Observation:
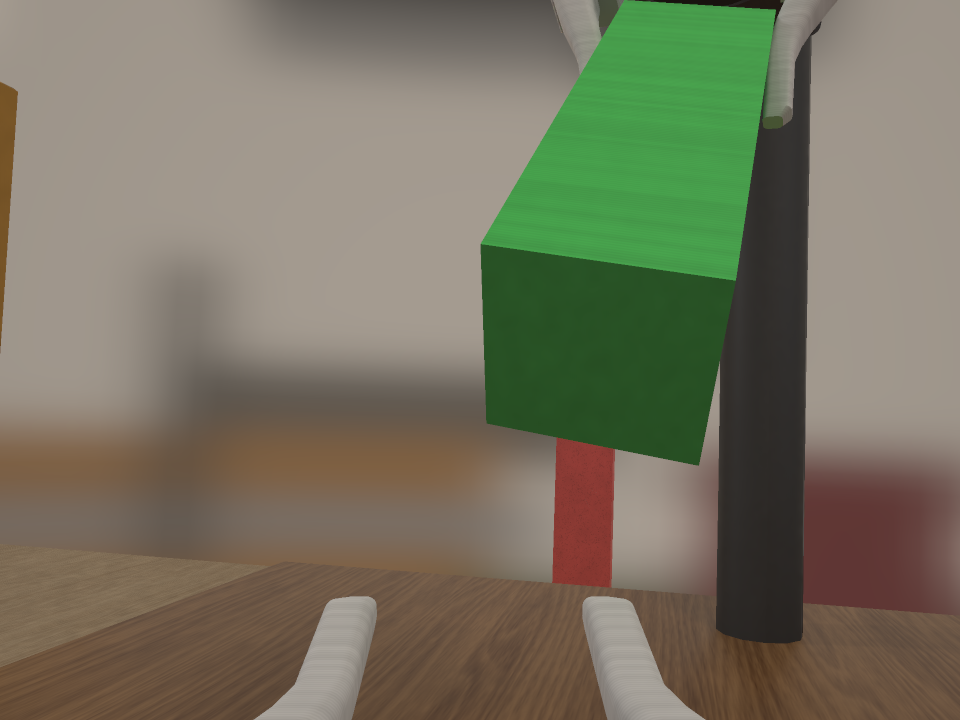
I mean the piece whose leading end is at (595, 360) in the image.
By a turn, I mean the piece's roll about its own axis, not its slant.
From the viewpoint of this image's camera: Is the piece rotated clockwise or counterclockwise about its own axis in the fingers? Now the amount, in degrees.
12° clockwise
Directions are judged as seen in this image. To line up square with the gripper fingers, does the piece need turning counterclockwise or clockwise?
counterclockwise
